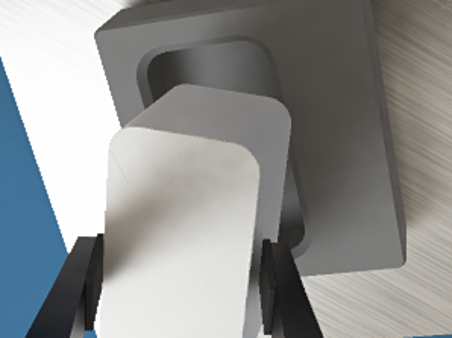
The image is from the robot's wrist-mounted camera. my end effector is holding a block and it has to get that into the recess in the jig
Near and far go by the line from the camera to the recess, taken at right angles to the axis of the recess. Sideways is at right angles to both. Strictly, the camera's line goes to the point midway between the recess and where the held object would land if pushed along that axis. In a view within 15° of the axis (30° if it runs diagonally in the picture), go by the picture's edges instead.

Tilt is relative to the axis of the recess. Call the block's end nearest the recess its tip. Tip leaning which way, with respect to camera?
Away from the camera.
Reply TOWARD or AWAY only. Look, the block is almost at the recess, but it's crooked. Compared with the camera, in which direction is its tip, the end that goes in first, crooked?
AWAY
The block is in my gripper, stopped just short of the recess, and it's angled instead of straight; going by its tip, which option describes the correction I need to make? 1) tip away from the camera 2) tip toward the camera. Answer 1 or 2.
2
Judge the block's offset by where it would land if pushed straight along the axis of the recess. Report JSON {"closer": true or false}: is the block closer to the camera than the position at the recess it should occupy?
{"closer": false}
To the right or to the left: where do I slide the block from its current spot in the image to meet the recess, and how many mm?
To the left, 2.8 mm
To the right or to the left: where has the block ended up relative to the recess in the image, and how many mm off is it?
To the right, 2.8 mm
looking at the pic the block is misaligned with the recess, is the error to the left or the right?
to the right
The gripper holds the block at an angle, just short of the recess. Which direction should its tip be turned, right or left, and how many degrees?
Left, 5 degrees
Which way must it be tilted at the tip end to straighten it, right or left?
left
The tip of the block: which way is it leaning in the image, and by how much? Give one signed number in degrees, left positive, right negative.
-5°
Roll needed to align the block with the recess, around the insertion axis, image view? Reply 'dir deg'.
ccw 17
